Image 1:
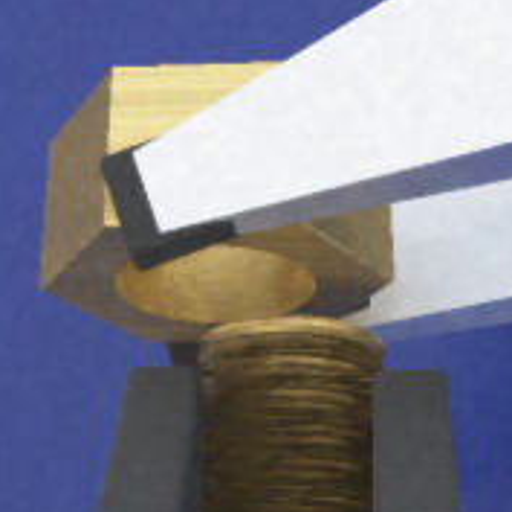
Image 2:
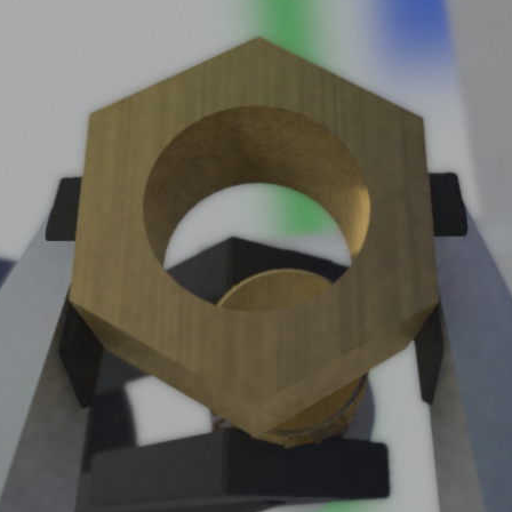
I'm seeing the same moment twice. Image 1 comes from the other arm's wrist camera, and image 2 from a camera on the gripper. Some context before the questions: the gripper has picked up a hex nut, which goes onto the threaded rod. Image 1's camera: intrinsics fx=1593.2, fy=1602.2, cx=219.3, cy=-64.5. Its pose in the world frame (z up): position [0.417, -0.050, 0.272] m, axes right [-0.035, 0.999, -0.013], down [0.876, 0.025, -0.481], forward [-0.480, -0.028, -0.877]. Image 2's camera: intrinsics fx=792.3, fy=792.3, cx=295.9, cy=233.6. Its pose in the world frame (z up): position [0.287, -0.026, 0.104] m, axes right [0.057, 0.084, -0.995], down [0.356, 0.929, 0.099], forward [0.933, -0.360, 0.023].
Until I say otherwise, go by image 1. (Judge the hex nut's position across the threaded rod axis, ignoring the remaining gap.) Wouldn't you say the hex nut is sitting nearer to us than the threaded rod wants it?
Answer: Yes
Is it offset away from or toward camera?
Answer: Toward
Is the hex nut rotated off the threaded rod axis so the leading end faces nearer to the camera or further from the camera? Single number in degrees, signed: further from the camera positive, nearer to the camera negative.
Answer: -2.9
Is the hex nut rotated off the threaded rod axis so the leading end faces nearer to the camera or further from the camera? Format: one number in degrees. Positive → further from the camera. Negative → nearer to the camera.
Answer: -2.9
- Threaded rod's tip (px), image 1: (292, 343)
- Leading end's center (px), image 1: (215, 286)
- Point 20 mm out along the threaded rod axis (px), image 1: (294, 162)
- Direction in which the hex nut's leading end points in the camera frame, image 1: [-0.01, 0.83, -0.56]
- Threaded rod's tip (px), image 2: (286, 347)
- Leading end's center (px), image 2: (258, 267)
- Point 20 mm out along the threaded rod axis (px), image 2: (281, 297)
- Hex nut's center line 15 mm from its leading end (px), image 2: (257, 212)
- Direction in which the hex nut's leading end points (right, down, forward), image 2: [-0.04, 0.39, 0.92]
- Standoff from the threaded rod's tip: 4.9 mm
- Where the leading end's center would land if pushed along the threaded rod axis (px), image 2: (260, 281)
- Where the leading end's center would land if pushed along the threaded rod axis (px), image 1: (213, 333)
